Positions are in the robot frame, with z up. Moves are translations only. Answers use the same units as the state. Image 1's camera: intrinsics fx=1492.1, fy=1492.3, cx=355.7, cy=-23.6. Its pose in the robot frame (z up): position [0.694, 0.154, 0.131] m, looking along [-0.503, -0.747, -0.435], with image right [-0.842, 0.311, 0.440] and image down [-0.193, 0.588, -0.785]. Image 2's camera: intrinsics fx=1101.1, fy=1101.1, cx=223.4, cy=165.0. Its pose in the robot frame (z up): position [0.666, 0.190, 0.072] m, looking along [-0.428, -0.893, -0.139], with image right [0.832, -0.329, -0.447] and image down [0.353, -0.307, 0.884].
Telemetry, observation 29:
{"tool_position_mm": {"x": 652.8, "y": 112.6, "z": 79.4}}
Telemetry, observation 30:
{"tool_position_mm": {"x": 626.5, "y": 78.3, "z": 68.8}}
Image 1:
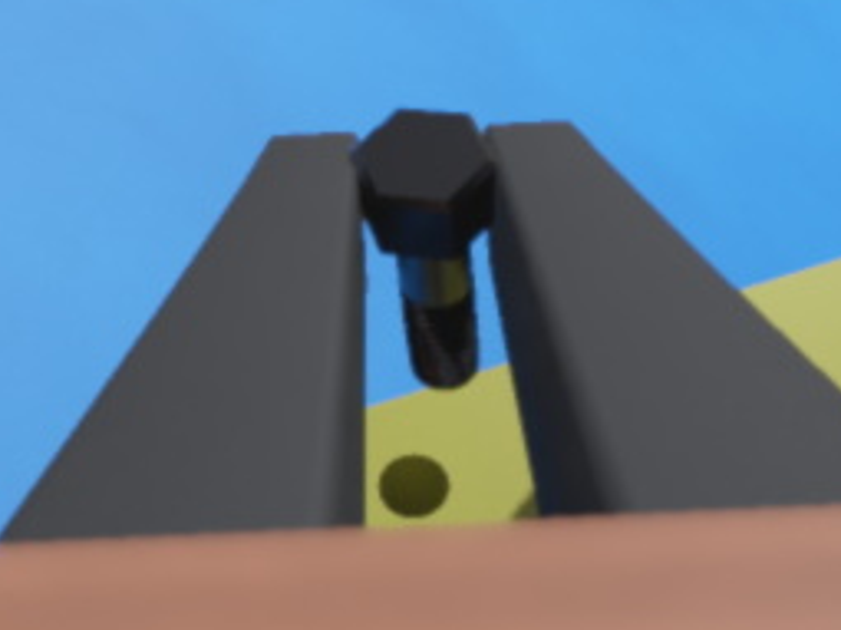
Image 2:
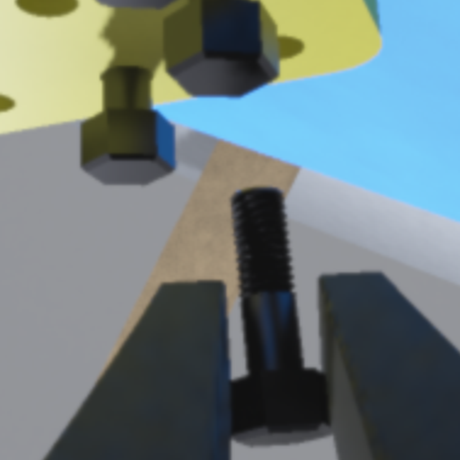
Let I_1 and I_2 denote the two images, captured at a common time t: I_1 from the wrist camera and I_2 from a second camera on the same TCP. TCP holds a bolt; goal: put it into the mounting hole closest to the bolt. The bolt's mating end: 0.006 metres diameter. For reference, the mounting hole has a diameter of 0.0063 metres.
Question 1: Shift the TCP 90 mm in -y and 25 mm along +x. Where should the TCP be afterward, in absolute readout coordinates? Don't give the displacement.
{"x": 651.5, "y": -11.7, "z": 68.8}

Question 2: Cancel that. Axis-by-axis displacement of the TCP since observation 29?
{"x": -26.3, "y": -34.3, "z": -10.6}
